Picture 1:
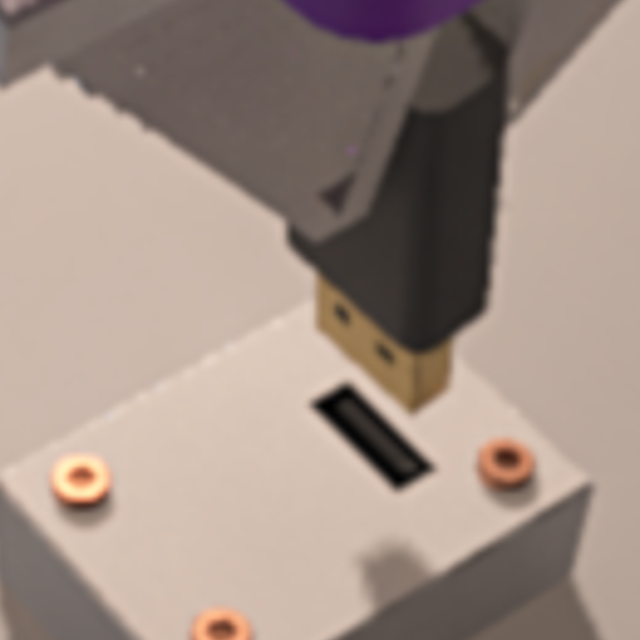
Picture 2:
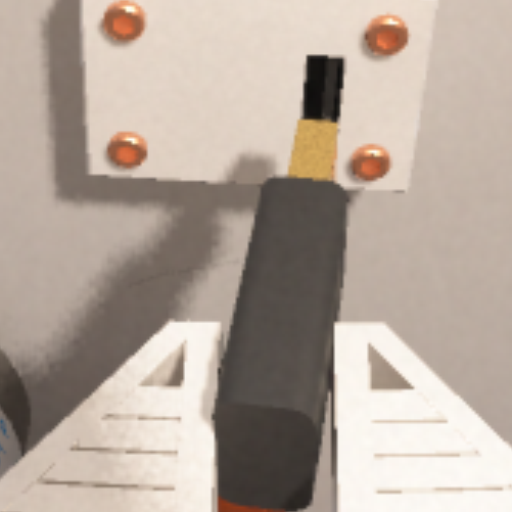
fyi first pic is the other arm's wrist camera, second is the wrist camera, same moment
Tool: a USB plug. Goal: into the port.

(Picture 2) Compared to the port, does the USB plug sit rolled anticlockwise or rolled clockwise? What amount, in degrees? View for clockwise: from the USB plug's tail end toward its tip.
3° anticlockwise
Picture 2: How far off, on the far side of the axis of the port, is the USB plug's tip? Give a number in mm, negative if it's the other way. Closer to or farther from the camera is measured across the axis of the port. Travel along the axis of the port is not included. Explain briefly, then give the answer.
Picture 2: tip at (316, 160), port at (322, 97)
Picture 1: tip at (382, 358), port at (372, 435)
Let g be the gap along the axis, d the offset away from picture 2's camera, and s the offset to the right in picture 2
s ≈ -0.9 mm
In picture 2 it looks 7.2 mm out along the axis: 0.59 g + 0.8 d = 7.2
In picture 1 it looks 6.4 mm out along the axis: 0.63 g - 0.48 d + 0.61 s = 6.4
Solving: g = 11.5 mm, d = 0.6 mm
Final answer: 0.6
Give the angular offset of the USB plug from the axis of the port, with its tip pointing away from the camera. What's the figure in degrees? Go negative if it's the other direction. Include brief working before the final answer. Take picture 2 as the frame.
If it were straight, the USB plug would be seen about 40° from end-on
It's seen about 41° from end-on
Its tail end leans 41 - 40 = 1° further from the camera, so its tip points nearer to the camera
Final answer: -1
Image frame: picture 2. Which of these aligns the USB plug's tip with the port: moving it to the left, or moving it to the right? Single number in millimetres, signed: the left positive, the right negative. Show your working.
Tip at (316, 160), port at (322, 97)
Gap along the axis ≈ 11.4 mm
Pushed straight in, it lands at (315, 100)
Its miss has a component of 7.0 px to the left
Scale that way ≈ 8.23 px/mm
Offset = 7.0 / 8.23 = 0.9 mm
Final answer: -0.9
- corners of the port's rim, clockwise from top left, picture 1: (306, 403), (348, 379), (439, 468), (397, 494)
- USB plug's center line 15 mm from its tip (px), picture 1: (387, 249)
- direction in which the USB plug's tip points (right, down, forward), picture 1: [0.06, 0.54, 0.84]
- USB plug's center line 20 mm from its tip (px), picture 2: (294, 287)
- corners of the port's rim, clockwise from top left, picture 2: (306, 54), (346, 56), (337, 137), (299, 135)
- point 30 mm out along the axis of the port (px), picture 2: (327, 272)
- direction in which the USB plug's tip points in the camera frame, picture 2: [0.13, -0.52, 0.84]
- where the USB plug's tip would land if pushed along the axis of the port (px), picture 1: (369, 444)
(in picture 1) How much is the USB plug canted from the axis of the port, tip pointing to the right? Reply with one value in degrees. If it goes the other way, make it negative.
4
